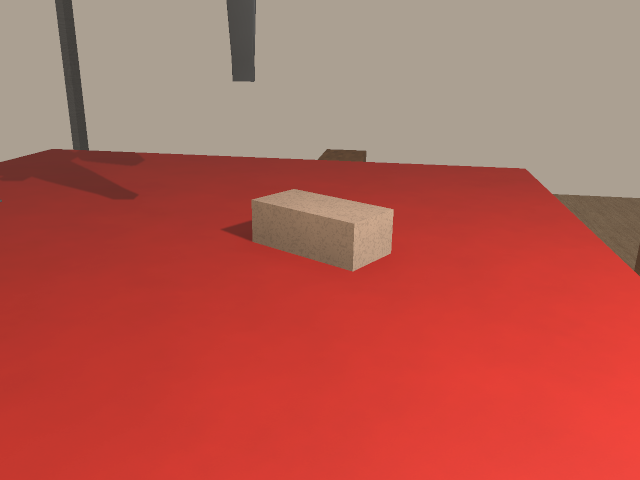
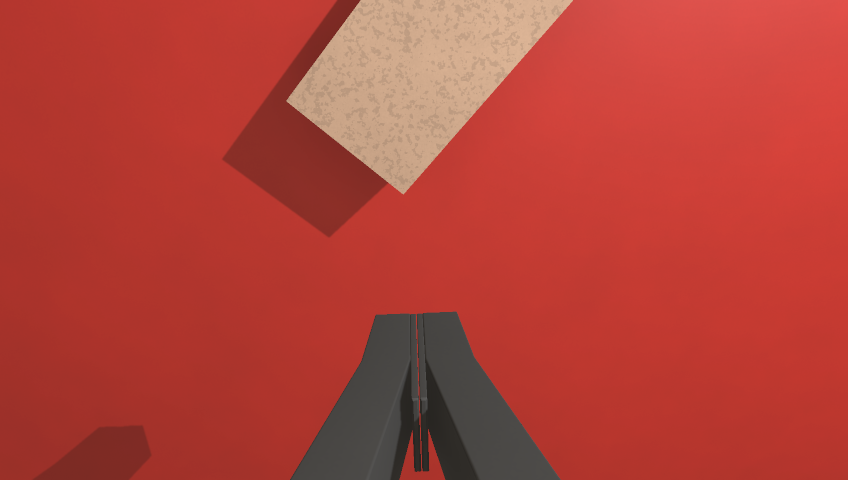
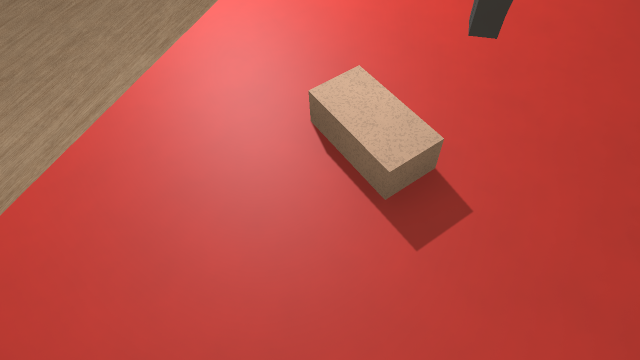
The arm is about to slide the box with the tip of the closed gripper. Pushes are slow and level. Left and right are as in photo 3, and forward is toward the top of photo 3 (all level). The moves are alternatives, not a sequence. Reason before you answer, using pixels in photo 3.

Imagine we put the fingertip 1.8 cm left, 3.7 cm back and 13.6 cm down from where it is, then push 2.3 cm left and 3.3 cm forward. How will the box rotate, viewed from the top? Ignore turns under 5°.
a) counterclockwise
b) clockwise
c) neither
Center of mass: (371, 129)
Path: (428, 190) to (397, 160)
The line of the push goes through the center of mass.
That leaves almost no lever to turn it.
Answer: c

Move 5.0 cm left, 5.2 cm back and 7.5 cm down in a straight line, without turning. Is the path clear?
Path of the gripper's tip: (482, 28) to (402, 161)
Height above the table: 15.0 cm to 7.5 cm
Nothing is in the way.
Answer: Yes

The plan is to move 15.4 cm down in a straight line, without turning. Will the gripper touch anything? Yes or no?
Path of the gripper's tip: (482, 28) to (438, 168)
Height above the table: 15.0 cm to -0.4 cm
After 10.8 cm, a finger hits the box at (438, 134).
Answer: Yes

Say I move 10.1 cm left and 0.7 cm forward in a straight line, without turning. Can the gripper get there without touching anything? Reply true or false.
Path of the gripper's tip: (482, 28) to (329, 26)
Height above the table: 15.0 cm to 15.0 cm
Nothing is in the way.
Answer: true

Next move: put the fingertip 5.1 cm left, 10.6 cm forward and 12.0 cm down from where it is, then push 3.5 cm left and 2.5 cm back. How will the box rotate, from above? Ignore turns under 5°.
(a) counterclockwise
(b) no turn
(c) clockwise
Center of mass: (371, 129)
Path: (379, 67) to (345, 84)
Looking along the push, its line passes 5.6 cm right of the center of mass.
Pushing on the right turns it counterclockwise.
Answer: a

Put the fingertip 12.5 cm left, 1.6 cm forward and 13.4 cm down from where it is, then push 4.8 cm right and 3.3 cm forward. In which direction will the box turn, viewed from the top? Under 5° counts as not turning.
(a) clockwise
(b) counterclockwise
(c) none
Center of mass: (371, 129)
Path: (306, 144) to (356, 117)
Looking along the push, its line passes 2.4 cm left of the center of mass.
Pushing on the left turns it clockwise.
Answer: a

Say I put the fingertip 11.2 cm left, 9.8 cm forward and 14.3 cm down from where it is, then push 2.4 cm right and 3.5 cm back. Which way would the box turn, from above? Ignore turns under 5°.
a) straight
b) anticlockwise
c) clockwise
Center of mass: (371, 129)
Path: (320, 90) to (343, 113)
Looking along the push, its line passes 0.1 cm right of the center of mass.
That leaves almost no lever to turn it.
Answer: a

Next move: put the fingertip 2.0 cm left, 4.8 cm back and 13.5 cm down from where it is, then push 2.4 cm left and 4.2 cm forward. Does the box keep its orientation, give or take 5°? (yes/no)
Center of mass: (371, 129)
Path: (428, 200) to (395, 162)
The line of the push goes through the center of mass.
That leaves almost no lever to turn it.
Answer: yes
